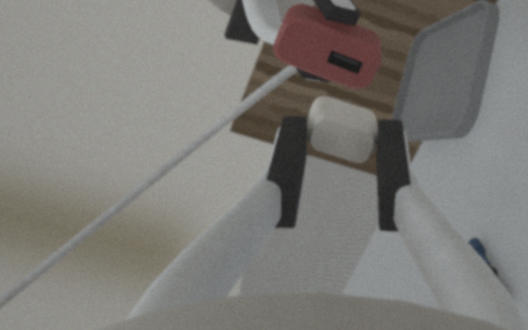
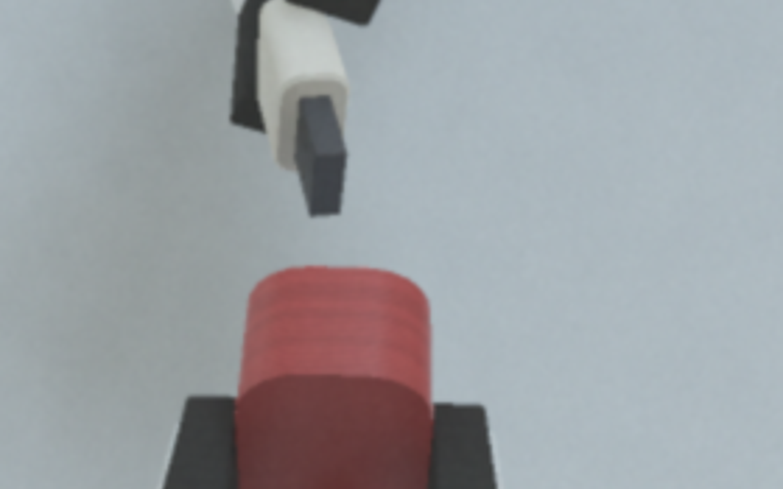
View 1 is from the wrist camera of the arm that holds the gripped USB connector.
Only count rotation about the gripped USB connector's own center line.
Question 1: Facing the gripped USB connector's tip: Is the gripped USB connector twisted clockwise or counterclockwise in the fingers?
counterclockwise
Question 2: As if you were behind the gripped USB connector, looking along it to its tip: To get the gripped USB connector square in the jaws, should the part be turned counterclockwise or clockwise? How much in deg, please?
counterclockwise, 17°
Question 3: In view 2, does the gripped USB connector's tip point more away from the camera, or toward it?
toward
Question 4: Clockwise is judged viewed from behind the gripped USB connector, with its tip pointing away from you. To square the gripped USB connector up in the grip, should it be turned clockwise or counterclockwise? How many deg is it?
counterclockwise, 17°
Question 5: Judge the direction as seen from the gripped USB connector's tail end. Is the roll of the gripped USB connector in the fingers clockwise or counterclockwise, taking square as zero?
clockwise
